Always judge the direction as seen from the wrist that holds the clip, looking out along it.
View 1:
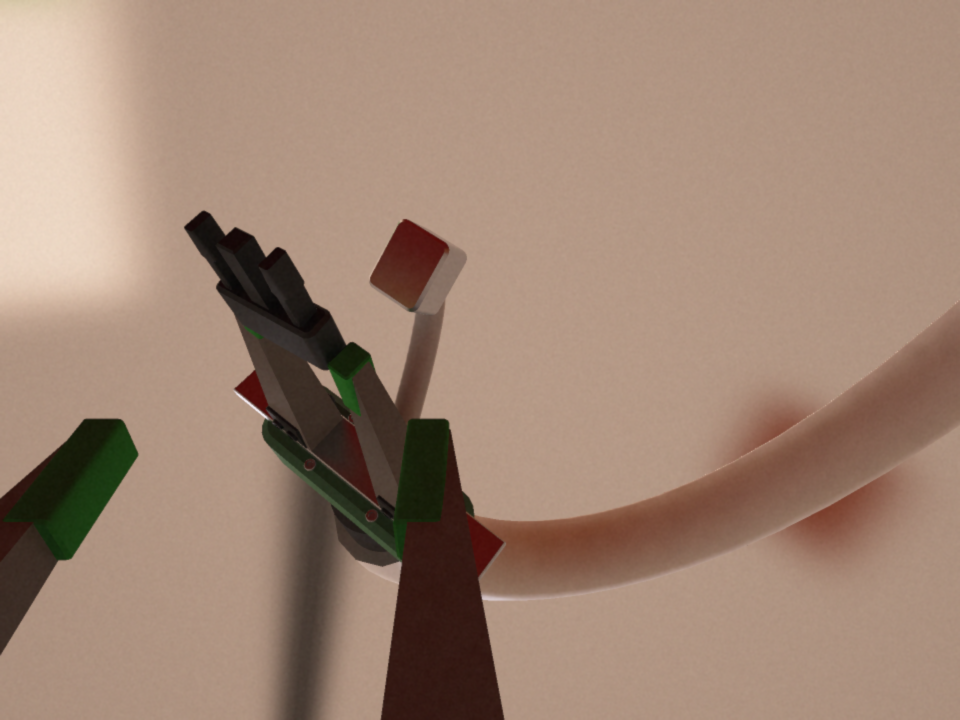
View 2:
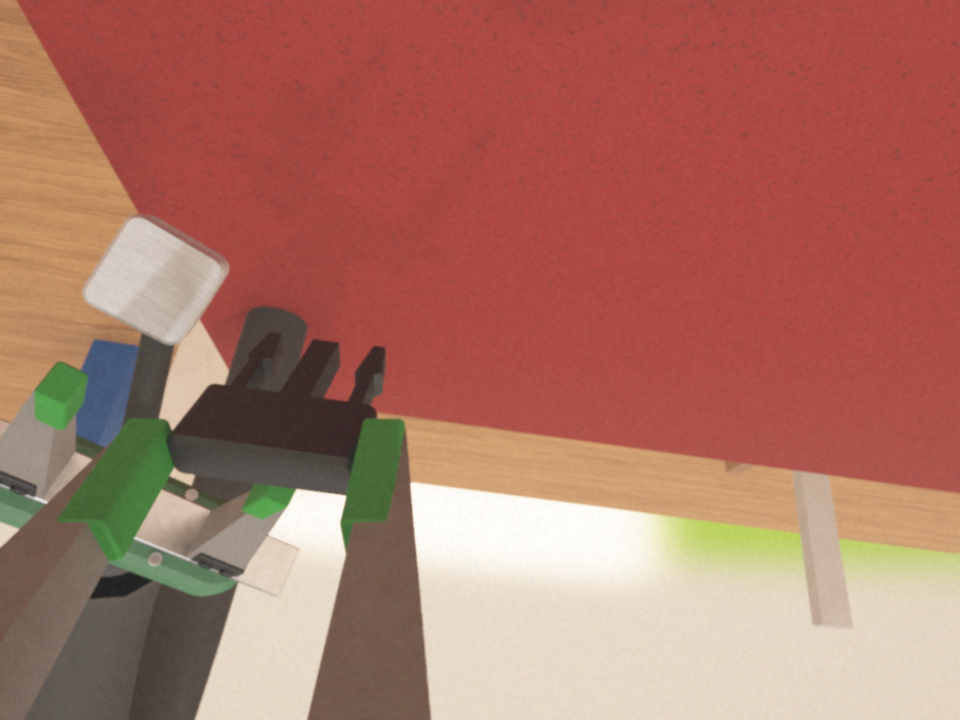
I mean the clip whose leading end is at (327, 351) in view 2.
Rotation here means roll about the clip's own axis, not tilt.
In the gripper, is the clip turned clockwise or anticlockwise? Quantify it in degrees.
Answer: 5.0° clockwise
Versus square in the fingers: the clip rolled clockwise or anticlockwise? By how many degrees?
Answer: 5.0° clockwise
